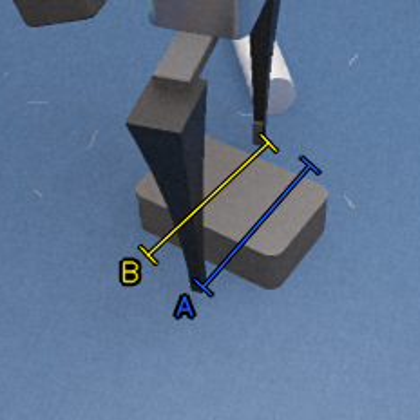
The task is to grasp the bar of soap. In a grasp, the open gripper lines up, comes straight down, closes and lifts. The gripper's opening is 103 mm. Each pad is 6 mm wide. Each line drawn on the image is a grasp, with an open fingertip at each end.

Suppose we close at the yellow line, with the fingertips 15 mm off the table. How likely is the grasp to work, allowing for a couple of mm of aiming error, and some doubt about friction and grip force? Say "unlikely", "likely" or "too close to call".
likely
